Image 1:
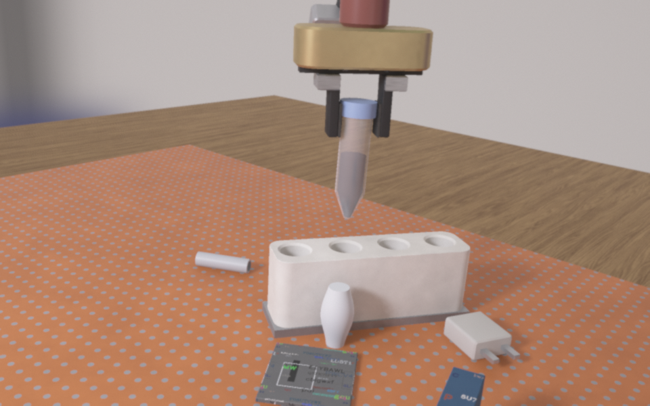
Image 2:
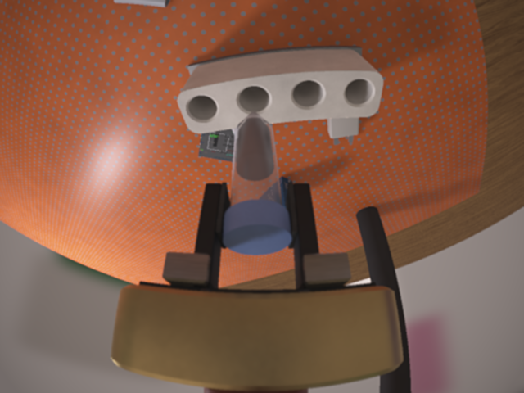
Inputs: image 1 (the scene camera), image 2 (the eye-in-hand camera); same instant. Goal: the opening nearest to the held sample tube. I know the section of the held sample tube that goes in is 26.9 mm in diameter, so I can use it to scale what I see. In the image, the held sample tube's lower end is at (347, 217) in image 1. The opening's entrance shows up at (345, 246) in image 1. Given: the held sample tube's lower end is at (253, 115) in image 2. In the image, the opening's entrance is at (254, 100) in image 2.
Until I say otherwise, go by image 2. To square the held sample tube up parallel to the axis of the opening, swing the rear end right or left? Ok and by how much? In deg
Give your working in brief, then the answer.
Leading end at (253, 115)
50 mm back along its center line: (254, 157)
If it were straight, that would be at (252, 158)
The difference has a component of 1.8 px right
At about 1.6 px/mm, that's 1.8 / 1.6 = 1.1 mm
Its rear end leans asin(1.1 / 50) = 1° that way, so its leading end points left
Final answer: Left, 1 deg
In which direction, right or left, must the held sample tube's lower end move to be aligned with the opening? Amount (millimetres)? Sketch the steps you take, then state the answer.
Leading end at (253, 115), opening at (254, 100)
Gap along the axis ≈ 28.0 mm
Pushed straight in, it lands at (254, 98)
Its miss has a component of 0.2 px left
Scale that way ≈ 1.14 px/mm
Offset = 0.2 / 1.14 = 0.2 mm
Final answer: Right, 0.2 mm
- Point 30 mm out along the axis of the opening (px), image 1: (347, 216)
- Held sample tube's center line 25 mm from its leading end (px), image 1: (349, 191)
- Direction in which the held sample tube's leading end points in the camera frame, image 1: [-0.08, 0.95, 0.30]
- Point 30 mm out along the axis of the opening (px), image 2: (253, 118)
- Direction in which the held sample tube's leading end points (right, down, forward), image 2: [-0.04, -0.79, 0.61]
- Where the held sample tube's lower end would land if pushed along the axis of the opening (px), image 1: (345, 245)
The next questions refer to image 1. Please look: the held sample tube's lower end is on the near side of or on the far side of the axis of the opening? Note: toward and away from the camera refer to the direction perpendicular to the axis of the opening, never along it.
Far side
